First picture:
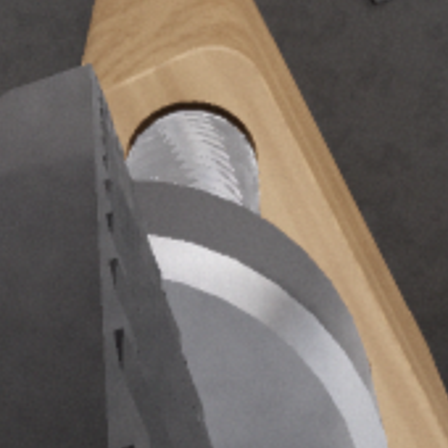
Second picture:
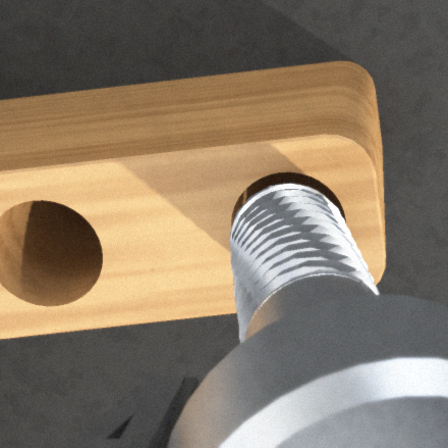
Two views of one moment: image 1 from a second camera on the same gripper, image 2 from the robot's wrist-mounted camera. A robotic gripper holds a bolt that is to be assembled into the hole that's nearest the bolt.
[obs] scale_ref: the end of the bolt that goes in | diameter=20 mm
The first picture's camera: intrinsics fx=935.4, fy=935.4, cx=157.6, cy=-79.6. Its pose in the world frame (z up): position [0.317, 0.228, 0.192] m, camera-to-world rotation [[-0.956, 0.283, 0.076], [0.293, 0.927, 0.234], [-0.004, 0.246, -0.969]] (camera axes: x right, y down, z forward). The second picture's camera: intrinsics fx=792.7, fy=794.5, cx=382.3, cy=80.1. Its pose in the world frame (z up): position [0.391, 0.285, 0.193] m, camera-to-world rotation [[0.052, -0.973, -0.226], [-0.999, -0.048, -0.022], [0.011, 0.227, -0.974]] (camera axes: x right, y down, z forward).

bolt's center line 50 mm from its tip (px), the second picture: (338, 406)
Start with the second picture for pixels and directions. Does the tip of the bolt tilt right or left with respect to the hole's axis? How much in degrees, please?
left, 12°
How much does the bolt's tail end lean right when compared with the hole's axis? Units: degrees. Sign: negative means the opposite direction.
12
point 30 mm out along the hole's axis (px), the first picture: (199, 284)
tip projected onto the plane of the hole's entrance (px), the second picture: (288, 227)
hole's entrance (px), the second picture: (288, 226)
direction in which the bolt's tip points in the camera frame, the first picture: [0.10, -0.05, 0.99]
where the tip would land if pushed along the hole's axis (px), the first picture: (192, 161)
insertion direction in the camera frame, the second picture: [-0.01, -0.23, 0.97]
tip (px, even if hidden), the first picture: (193, 173)
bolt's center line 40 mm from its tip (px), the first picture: (168, 291)
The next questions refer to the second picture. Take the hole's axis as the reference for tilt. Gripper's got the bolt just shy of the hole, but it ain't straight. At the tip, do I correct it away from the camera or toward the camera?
Toward
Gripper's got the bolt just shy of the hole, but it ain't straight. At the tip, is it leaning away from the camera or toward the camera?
Away
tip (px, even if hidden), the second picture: (286, 235)
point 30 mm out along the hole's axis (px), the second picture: (266, 314)
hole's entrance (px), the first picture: (191, 162)
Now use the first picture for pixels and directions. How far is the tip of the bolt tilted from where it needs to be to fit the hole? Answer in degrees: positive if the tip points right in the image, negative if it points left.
+5°
